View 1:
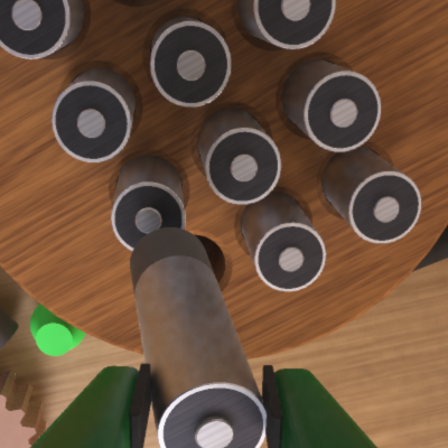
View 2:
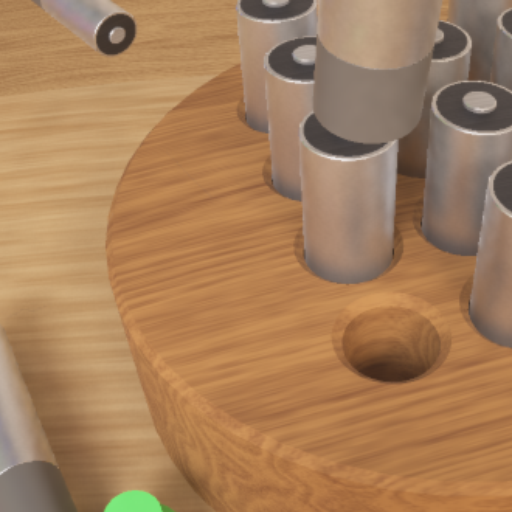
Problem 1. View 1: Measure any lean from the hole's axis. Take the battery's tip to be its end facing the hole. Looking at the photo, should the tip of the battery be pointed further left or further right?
It should be pointed further right.

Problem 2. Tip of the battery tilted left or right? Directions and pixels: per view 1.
Left

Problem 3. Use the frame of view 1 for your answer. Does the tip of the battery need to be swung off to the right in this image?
Yes.

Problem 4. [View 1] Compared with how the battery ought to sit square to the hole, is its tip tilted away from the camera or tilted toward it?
Toward it

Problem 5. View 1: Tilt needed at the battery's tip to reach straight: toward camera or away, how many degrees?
Away, 6°

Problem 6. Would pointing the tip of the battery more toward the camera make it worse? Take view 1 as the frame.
Yes

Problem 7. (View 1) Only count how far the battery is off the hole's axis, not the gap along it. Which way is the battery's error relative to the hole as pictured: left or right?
Left

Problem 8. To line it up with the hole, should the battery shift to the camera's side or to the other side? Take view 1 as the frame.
the other side

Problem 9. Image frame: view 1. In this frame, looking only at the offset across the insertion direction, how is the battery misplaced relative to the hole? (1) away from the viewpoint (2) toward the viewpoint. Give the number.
2
